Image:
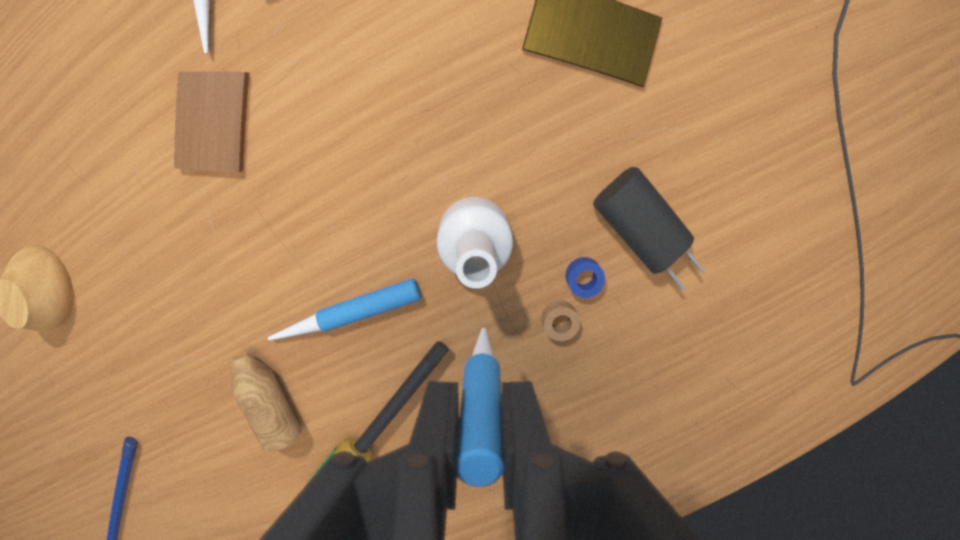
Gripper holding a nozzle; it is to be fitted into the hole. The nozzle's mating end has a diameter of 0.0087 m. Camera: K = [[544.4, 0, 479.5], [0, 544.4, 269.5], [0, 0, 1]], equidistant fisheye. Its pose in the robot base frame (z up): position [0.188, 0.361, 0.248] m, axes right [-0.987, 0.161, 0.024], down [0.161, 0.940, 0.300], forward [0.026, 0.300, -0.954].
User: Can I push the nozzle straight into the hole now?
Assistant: Not yet. Tilt the nozzle's tail end 2.4° to the right, pivoting on its tip. Shift the nozzle 1.2 mm to the left and 21.1 mm nearer to the camera. Then push it straight in.
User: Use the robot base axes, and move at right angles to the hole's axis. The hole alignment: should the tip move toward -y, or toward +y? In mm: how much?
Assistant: 21.1 mm -y
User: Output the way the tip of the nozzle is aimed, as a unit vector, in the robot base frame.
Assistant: [-0.04, 0.02, -1.00]
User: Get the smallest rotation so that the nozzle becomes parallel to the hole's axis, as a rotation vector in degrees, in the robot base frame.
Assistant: [-1, -2, 0]
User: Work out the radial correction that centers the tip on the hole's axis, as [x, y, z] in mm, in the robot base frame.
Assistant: [-0.9, -21.1, 0.0]
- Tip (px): [483, 330]
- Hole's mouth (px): [476, 269]
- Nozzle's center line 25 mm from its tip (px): [482, 360]
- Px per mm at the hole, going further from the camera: 2.6
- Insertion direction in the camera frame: [-0.02, -0.30, 0.95]
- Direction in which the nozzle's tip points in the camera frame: [0.02, -0.29, 0.96]
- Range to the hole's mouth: 19.8 cm
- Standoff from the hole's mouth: 7.3 mm
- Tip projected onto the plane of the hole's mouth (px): [483, 322]
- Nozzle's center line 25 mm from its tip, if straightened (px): [486, 361]
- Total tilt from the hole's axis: 2.6°
